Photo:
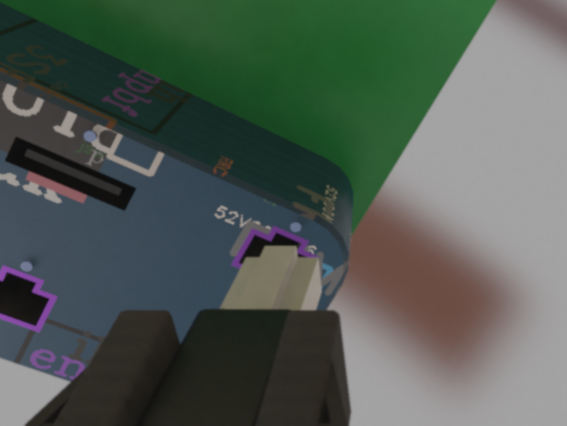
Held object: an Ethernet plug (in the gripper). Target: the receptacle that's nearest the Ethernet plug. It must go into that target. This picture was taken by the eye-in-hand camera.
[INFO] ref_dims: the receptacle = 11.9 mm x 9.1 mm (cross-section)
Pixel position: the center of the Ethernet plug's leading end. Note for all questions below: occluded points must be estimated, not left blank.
[284, 273]
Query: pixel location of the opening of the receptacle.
[275, 260]
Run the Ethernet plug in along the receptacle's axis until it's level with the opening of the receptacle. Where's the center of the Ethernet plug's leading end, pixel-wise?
[297, 219]
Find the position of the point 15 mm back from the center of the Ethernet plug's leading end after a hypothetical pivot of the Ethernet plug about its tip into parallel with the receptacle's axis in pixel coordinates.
[268, 340]
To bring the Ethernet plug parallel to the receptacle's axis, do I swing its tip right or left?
Left
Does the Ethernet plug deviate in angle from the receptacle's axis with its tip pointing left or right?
Right
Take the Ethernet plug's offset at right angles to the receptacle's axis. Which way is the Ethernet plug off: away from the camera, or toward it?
toward
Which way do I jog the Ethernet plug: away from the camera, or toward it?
away
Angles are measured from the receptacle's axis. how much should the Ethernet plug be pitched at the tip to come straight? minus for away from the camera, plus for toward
-5°
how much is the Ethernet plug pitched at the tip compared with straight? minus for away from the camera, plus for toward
+5°
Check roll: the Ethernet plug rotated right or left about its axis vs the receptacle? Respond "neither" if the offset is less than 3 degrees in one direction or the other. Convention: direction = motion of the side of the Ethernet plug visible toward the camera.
Left
